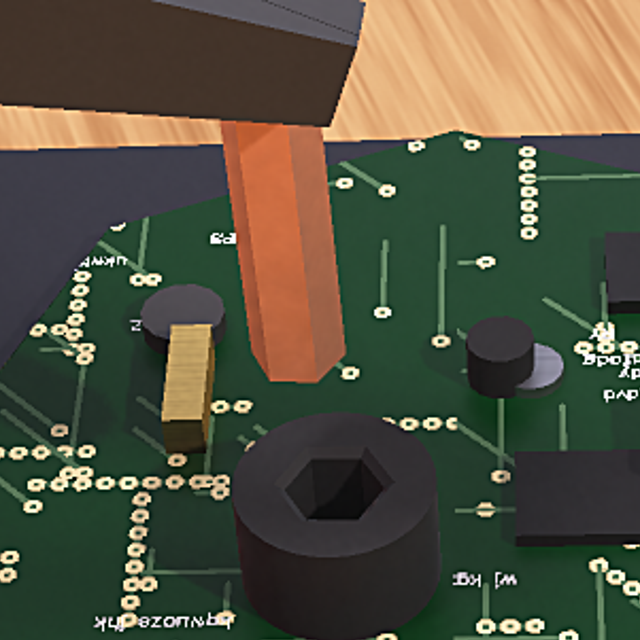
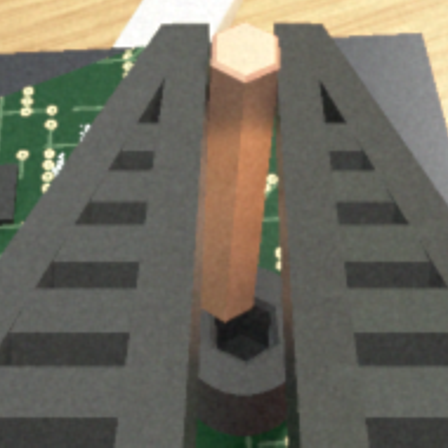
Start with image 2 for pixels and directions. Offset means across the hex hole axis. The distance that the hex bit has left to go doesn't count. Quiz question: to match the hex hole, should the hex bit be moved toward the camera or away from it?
Away from it

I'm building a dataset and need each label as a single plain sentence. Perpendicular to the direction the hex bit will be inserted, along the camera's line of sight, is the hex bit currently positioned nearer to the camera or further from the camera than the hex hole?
It is positioned nearer to the camera.

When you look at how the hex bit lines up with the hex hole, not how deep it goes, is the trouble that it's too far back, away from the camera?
No

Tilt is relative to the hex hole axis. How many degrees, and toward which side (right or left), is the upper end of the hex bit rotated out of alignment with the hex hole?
2° to the right

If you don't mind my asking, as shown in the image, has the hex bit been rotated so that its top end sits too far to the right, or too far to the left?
Its top end sits 2° too far to the right.

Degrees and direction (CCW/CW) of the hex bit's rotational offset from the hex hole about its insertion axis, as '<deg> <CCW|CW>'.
5 CW

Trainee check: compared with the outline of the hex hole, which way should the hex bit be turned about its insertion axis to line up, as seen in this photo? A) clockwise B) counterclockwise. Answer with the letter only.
B

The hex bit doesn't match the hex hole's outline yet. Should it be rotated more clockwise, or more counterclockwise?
It should be rotated more counterclockwise.

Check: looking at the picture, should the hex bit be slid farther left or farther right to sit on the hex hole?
Farther right

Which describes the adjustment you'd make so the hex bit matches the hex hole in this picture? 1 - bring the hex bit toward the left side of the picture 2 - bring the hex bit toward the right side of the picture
2

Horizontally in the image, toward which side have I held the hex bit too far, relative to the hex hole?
The left.
